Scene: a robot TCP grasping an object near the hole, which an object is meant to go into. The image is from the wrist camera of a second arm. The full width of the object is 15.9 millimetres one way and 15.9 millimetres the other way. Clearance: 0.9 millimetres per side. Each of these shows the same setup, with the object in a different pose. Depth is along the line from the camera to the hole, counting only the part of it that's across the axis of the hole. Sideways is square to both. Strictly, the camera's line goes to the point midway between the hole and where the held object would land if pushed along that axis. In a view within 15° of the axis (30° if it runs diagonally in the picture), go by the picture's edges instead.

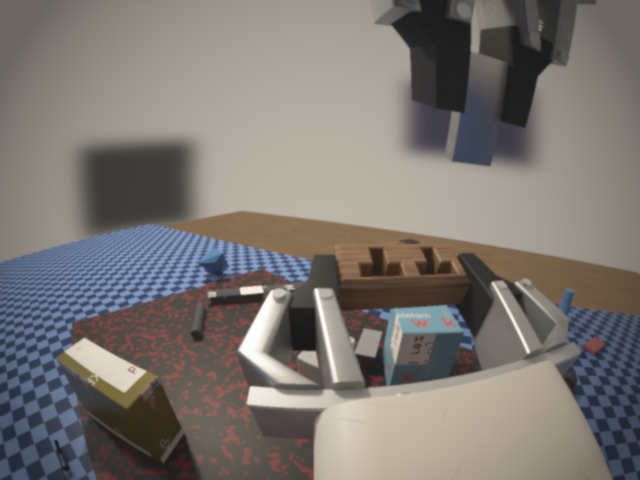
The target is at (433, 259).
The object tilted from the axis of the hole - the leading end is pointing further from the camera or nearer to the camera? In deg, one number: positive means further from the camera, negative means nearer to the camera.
0

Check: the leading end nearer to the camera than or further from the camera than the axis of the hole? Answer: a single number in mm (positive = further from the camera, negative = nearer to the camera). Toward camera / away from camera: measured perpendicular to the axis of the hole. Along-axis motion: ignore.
0.0

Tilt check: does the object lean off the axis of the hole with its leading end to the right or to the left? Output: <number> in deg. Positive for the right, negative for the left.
0

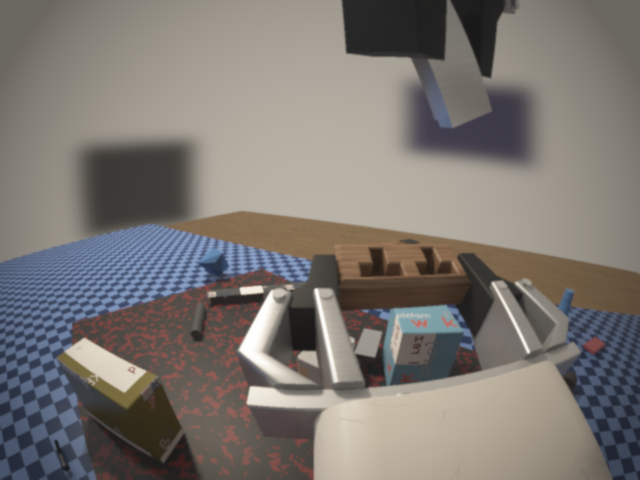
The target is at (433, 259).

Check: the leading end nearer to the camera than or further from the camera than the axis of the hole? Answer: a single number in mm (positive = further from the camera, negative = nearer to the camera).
-14.9

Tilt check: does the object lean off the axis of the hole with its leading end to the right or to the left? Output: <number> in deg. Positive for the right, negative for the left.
25

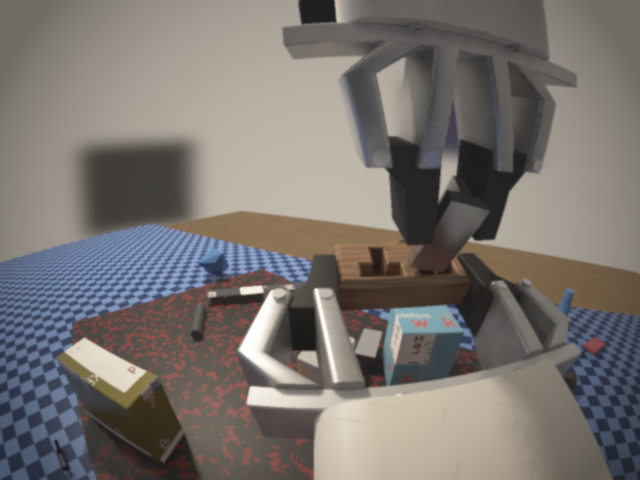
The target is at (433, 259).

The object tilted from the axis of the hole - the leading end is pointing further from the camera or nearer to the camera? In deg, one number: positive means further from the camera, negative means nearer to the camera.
8

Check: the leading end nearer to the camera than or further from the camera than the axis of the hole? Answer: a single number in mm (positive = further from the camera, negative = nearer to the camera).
-3.3

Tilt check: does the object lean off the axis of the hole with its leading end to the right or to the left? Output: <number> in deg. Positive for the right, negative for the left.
-14

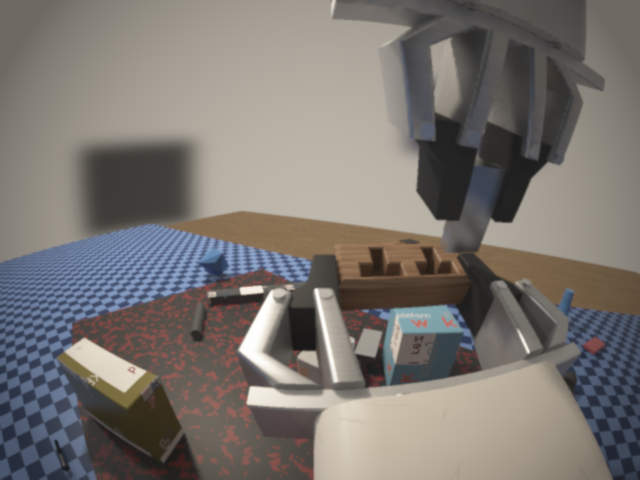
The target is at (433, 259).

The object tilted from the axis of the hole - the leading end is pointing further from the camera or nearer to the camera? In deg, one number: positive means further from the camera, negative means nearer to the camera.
0

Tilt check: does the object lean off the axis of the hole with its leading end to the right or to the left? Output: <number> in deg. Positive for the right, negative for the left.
0

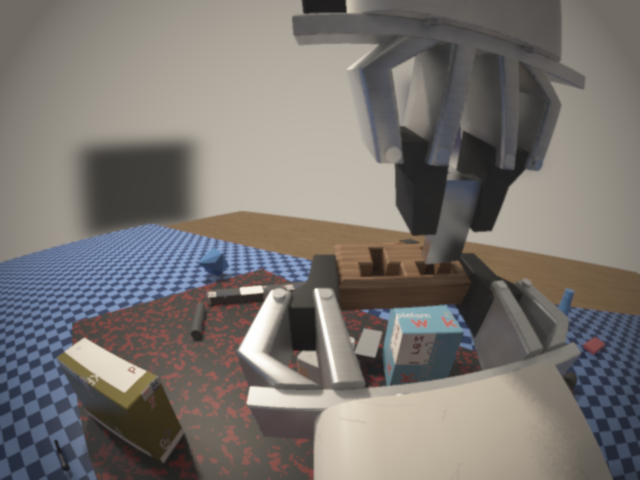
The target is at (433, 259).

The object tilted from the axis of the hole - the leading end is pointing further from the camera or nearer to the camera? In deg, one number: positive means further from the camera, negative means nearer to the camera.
2

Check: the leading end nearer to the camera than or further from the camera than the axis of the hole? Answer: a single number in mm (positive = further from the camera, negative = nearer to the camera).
0.3

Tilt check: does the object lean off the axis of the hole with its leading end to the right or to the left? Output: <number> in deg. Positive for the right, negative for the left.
2

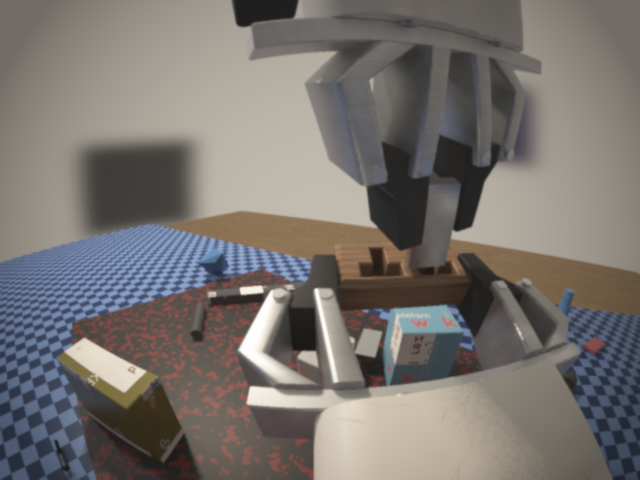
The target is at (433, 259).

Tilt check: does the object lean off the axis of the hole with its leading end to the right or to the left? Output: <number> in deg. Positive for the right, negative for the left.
5

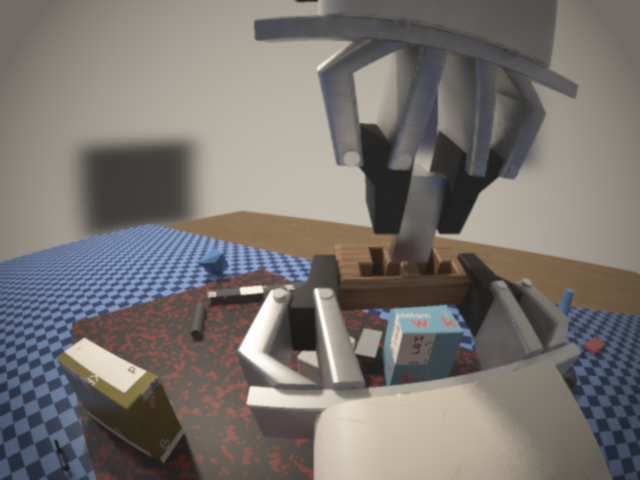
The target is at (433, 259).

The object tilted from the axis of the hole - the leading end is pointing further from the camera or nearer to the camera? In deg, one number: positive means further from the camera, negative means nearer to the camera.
-3

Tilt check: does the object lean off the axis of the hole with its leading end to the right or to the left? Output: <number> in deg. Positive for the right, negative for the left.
1

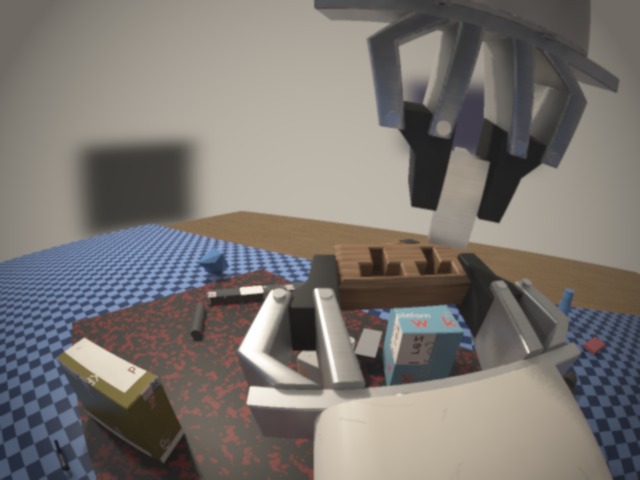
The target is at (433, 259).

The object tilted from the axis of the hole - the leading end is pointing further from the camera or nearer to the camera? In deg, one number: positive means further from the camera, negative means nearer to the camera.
-2

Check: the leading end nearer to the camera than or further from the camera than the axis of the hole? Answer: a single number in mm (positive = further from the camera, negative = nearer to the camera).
1.7

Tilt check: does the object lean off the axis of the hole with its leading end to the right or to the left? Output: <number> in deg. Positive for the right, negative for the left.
2
